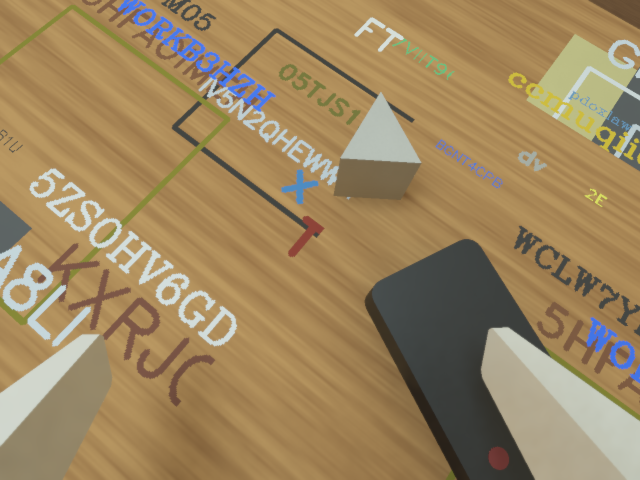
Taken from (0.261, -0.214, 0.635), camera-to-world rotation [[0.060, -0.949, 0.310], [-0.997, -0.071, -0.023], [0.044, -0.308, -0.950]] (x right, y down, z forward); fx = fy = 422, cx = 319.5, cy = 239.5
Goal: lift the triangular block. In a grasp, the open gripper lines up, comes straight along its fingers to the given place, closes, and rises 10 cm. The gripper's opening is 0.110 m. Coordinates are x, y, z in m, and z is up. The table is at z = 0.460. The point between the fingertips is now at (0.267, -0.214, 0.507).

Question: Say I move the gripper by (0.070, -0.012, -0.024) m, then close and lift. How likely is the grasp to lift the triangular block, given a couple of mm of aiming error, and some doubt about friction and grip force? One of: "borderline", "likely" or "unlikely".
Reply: borderline
